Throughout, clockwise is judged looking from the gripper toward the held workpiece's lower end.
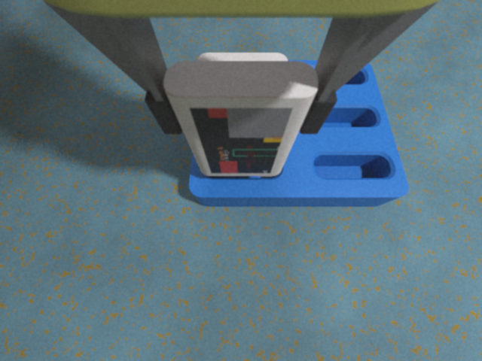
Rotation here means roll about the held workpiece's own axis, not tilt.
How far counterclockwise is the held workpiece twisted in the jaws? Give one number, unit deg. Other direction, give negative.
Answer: 0
